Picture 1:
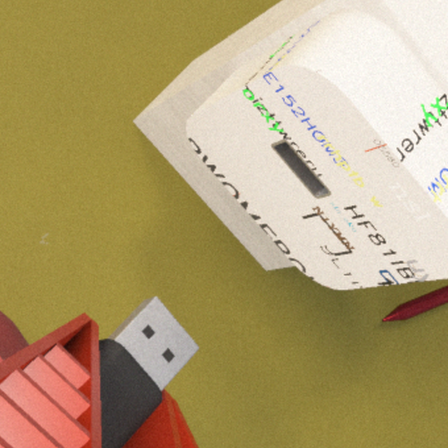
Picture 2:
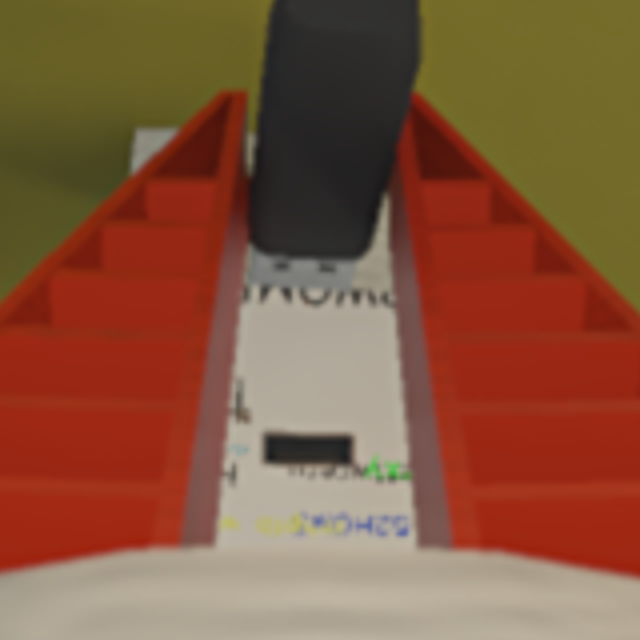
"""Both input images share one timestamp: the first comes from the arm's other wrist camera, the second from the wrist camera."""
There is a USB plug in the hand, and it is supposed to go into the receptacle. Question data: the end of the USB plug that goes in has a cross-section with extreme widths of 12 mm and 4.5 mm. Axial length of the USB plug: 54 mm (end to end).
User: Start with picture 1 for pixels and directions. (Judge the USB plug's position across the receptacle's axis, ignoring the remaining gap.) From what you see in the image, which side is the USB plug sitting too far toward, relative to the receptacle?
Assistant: The right
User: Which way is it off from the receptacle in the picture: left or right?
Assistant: Right
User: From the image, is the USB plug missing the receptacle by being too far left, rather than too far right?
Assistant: No
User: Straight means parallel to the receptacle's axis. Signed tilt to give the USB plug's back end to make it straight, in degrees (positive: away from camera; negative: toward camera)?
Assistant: +11°
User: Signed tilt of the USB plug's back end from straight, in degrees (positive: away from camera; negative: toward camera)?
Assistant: -11°
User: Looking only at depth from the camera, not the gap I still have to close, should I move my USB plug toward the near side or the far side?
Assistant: Toward the near side.
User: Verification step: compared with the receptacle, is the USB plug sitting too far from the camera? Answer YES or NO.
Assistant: YES
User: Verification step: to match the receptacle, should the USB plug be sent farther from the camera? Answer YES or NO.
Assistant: NO
